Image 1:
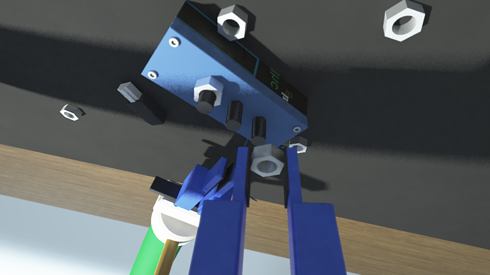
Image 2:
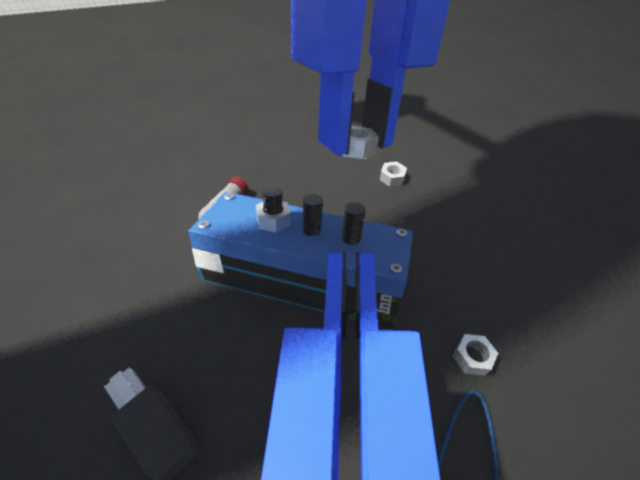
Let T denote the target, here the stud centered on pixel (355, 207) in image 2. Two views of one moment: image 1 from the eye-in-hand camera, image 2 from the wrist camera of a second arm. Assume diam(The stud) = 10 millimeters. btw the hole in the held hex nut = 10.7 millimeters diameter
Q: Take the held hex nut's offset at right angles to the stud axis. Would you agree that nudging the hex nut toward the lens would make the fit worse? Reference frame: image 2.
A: No
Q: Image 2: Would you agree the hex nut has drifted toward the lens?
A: No
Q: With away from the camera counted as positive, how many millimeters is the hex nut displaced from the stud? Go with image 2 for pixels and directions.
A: 14.2 mm
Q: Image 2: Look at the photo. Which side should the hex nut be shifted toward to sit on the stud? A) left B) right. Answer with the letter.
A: B
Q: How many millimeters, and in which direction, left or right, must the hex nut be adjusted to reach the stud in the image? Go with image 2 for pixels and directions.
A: 3.3 mm, right
